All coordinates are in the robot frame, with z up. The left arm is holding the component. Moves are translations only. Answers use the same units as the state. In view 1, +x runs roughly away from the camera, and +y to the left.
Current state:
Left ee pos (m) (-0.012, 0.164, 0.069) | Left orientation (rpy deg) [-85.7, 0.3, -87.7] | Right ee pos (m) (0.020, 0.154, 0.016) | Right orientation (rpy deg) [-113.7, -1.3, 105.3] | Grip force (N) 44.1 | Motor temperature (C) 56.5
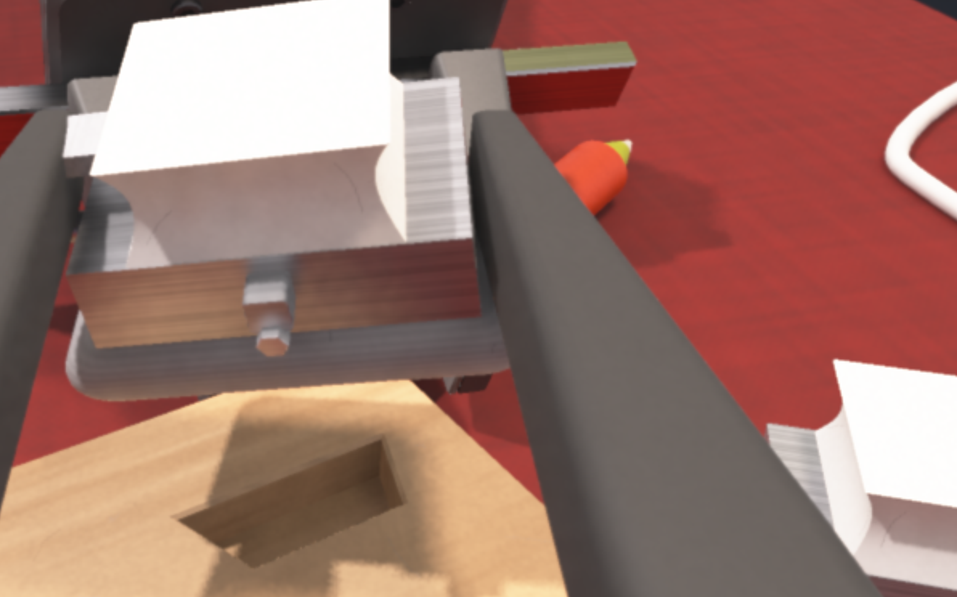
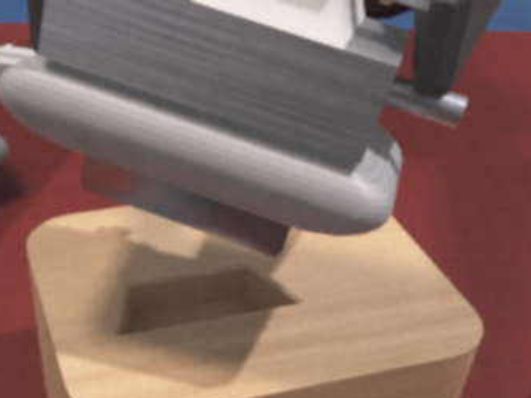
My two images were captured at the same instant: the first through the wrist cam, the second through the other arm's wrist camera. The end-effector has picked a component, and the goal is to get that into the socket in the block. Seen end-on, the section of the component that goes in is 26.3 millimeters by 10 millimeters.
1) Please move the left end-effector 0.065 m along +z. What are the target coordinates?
(-0.012, 0.164, 0.134)

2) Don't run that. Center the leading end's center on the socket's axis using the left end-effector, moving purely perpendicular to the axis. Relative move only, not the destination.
(-0.005, 0.001, 0.000)
